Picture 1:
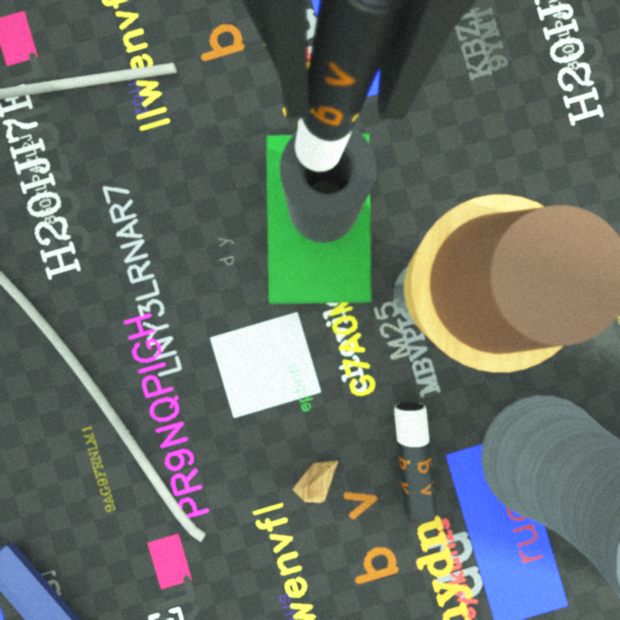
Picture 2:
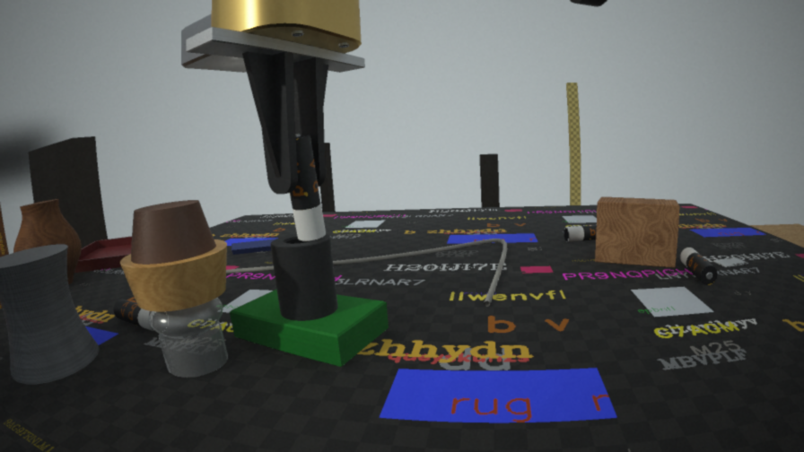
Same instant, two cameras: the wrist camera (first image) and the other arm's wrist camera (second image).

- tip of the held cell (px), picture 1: (318, 149)
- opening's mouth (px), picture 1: (328, 168)
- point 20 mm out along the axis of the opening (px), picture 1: (332, 130)
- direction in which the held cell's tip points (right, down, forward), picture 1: [-0.15, 0.03, 0.99]
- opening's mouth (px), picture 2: (300, 239)
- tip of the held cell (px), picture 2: (312, 236)
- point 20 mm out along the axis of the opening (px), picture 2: (296, 200)
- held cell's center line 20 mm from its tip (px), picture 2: (305, 197)
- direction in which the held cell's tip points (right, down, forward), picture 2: [0.10, 0.94, 0.33]
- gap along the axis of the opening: 0.0013 m
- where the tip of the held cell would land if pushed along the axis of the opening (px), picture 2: (312, 238)
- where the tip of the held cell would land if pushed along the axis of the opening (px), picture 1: (318, 151)

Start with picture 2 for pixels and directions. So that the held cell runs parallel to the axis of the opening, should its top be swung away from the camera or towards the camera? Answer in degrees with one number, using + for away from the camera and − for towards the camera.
7

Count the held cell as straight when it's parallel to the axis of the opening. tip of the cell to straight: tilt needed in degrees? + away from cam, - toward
-7°

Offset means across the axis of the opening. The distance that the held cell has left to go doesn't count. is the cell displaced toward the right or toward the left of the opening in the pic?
toward the right

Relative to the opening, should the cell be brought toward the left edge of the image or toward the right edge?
It should be brought toward the left edge.

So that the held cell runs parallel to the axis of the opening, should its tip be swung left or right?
left

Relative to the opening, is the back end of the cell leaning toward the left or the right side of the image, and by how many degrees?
Toward the left side, 4 degrees
